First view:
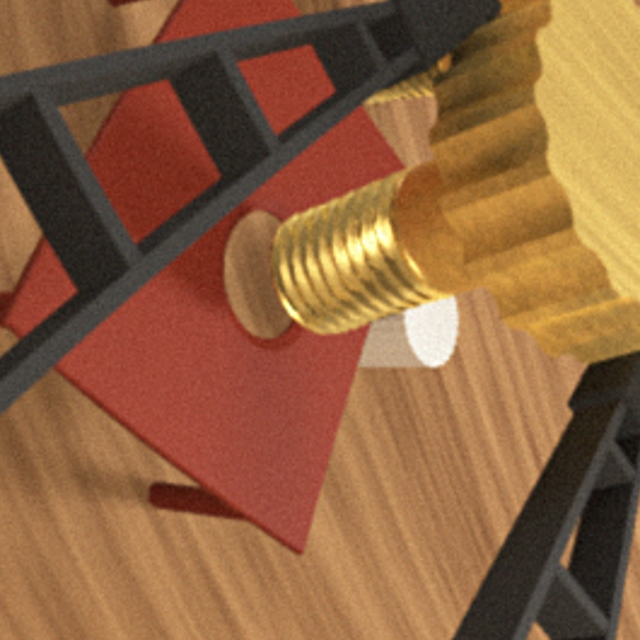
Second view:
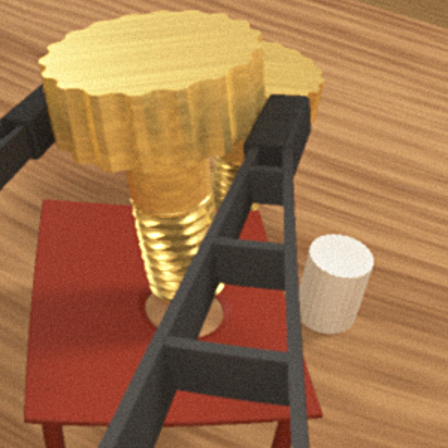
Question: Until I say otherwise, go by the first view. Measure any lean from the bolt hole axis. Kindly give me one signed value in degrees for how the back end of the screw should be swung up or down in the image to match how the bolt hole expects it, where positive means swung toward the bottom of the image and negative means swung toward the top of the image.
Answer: +12°
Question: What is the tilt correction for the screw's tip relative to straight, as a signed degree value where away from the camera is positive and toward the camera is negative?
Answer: -7°
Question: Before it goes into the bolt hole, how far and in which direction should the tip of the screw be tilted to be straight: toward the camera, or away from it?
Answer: 7° toward the camera
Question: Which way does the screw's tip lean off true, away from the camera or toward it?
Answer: Away
